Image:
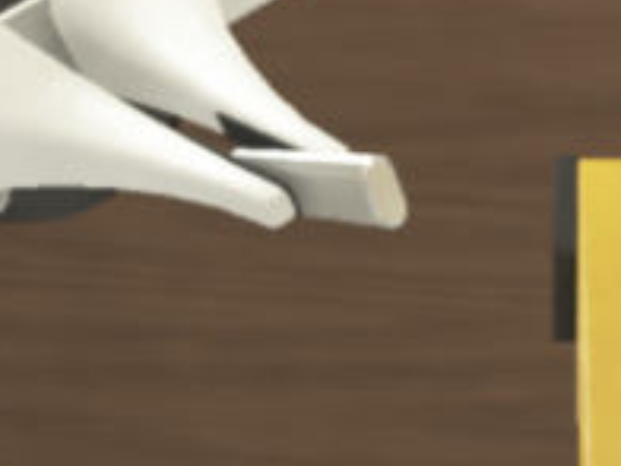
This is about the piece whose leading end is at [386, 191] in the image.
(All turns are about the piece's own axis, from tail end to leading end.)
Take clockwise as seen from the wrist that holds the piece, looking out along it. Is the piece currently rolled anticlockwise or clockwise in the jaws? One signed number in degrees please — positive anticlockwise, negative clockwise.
9.4
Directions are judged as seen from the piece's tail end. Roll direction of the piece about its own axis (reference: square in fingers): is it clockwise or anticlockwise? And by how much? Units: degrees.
anticlockwise, 9.4°
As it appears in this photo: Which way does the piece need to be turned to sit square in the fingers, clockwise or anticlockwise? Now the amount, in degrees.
anticlockwise, 9.4°
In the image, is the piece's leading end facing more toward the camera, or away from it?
toward
